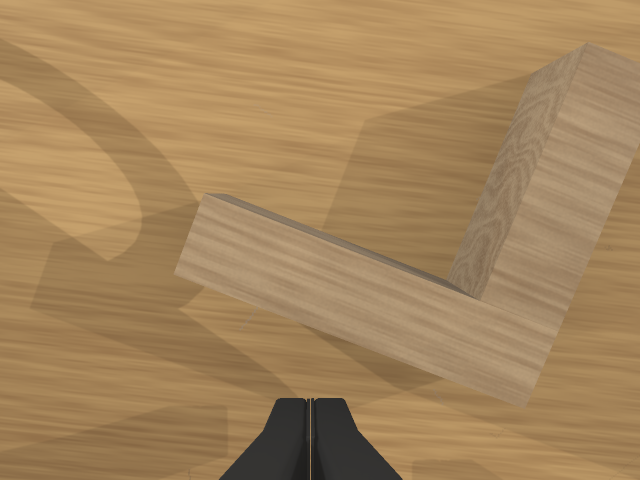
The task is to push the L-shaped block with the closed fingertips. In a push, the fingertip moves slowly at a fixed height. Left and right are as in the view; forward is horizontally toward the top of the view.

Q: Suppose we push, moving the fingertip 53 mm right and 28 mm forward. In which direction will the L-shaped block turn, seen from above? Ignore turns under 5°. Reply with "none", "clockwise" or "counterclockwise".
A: counterclockwise

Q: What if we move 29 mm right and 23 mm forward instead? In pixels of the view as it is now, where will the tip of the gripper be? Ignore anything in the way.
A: (415, 345)

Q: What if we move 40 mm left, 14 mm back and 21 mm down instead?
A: (182, 443)
